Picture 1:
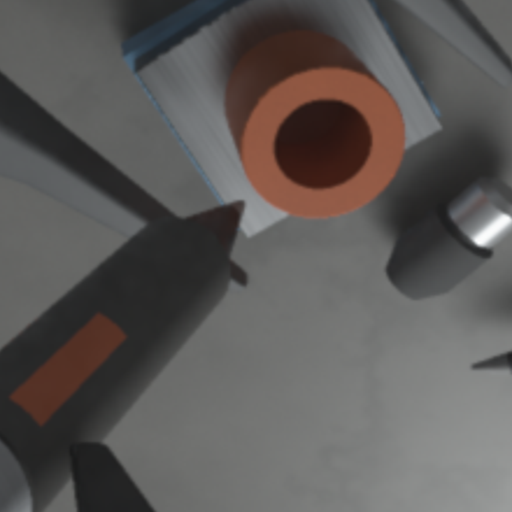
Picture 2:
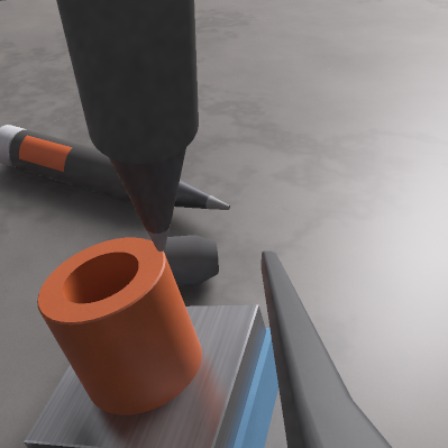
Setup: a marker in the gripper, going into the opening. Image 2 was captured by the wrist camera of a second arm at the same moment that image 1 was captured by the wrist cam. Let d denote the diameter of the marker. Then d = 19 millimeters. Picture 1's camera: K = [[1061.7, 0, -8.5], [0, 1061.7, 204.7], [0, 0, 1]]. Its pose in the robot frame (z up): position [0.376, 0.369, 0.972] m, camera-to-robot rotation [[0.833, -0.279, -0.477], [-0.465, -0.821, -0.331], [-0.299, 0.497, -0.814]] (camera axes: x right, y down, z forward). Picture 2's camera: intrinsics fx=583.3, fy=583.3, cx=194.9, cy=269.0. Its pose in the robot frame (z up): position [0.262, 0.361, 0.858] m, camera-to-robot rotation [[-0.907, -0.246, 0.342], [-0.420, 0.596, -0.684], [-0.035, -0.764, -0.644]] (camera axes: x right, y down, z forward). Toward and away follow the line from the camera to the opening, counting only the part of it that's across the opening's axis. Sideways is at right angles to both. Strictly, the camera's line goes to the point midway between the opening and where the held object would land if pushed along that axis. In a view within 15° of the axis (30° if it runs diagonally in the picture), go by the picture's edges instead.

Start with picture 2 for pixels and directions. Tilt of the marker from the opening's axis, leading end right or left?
Left
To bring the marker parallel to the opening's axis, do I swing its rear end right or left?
Left
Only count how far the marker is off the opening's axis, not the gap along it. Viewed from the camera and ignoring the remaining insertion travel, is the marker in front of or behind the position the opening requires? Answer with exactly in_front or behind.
in_front
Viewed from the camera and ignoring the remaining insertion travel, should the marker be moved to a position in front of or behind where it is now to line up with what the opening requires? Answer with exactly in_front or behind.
behind
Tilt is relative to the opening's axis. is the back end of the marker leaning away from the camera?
no
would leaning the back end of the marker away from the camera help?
yes
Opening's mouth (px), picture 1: (322, 144)
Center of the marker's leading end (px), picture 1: (241, 204)
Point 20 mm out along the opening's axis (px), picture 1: (343, 179)
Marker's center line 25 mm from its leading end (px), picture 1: (200, 245)
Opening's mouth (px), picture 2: (100, 276)
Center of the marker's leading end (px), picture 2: (160, 248)
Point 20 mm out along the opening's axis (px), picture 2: (67, 208)
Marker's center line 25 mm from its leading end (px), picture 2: (149, 169)
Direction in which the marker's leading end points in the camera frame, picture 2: [0.03, 0.56, 0.83]
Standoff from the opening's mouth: 7.9 mm
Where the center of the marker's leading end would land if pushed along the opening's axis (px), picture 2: (171, 275)
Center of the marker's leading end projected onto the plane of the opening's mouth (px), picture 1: (236, 190)
